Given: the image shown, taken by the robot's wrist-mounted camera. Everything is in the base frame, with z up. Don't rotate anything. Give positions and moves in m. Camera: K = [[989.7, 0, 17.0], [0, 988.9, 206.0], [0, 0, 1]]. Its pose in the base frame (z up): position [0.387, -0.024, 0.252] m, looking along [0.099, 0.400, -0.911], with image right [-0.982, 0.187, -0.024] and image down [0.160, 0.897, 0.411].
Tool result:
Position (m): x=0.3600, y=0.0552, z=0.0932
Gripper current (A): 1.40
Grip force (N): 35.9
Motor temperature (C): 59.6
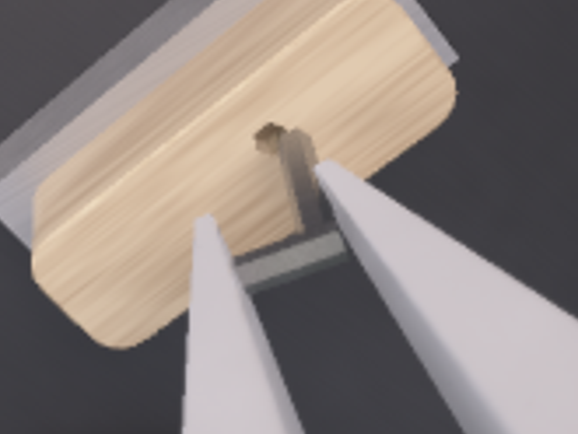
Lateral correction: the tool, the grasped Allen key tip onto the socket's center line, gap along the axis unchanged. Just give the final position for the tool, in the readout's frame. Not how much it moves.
x=0.3628, y=0.0571, z=0.0932
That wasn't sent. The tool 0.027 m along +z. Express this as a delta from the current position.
x=0.0000, y=0.0000, z=0.0270
